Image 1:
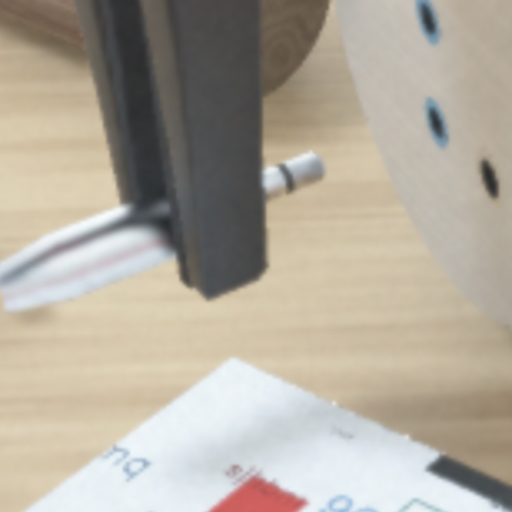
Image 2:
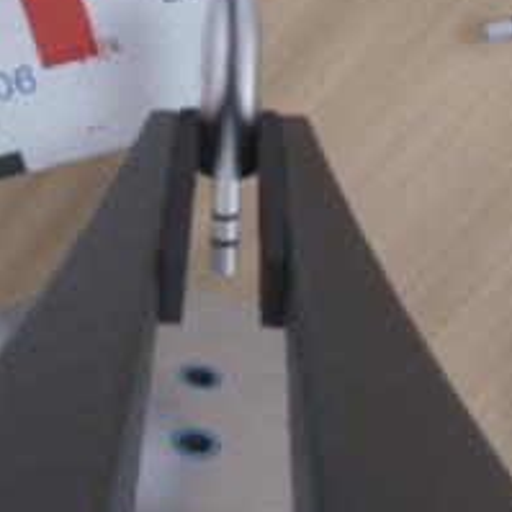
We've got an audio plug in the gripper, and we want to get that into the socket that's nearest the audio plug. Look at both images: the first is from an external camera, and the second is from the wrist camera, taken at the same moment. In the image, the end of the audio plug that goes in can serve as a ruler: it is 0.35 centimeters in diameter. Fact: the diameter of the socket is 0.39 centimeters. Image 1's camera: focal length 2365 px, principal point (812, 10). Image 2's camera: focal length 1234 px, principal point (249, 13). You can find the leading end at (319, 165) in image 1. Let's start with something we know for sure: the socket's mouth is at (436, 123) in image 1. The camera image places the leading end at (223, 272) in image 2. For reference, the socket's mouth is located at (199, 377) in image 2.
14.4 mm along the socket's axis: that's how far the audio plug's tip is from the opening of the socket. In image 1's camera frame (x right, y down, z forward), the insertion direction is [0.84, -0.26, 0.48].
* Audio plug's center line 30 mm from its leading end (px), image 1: (72, 262)
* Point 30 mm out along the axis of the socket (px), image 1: (188, 201)
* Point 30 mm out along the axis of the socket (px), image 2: (237, 160)
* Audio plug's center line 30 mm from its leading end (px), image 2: (232, 43)
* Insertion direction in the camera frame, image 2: [-0.16, 0.95, 0.27]
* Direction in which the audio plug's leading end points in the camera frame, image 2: [-0.04, 0.96, 0.27]
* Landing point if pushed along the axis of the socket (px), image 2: (205, 373)
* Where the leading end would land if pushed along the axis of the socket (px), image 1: (434, 128)
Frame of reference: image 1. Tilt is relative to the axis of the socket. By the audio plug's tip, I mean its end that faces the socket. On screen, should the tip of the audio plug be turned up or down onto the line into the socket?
down
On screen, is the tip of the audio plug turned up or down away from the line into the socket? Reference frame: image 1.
up
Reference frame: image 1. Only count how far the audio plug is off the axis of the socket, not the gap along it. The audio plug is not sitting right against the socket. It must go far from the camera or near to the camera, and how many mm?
Near to the camera, by 1.2 mm.
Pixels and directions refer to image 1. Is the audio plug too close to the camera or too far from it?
Too far
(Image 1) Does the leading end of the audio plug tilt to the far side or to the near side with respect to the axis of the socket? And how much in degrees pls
Far side, 6 degrees
